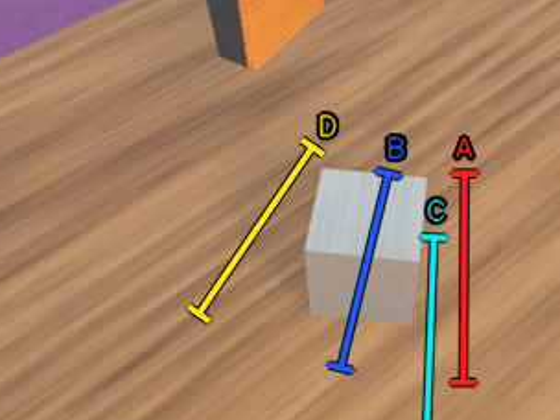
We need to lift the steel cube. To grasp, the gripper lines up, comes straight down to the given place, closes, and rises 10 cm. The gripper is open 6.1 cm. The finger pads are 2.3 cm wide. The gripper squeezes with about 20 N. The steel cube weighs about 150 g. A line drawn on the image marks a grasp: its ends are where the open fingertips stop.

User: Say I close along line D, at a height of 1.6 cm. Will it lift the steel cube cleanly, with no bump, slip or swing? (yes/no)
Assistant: no
